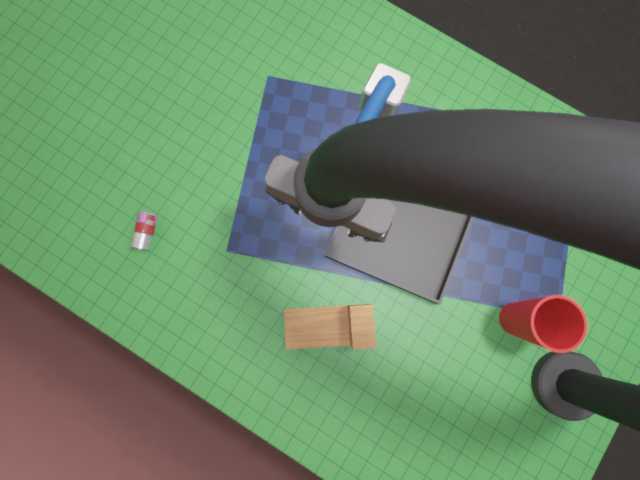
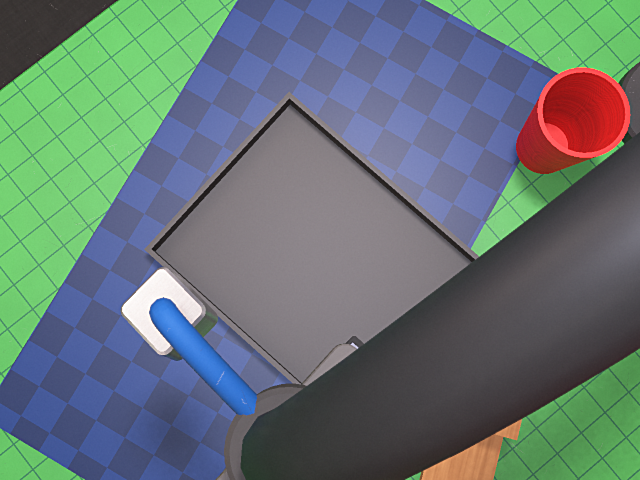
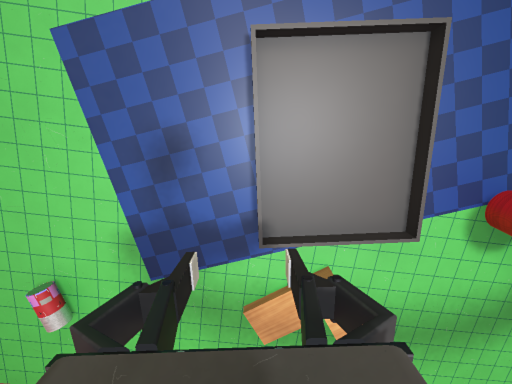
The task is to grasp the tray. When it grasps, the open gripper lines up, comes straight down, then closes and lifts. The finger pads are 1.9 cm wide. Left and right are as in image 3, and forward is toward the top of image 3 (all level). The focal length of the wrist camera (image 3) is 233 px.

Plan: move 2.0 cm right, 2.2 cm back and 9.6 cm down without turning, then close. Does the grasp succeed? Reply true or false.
false
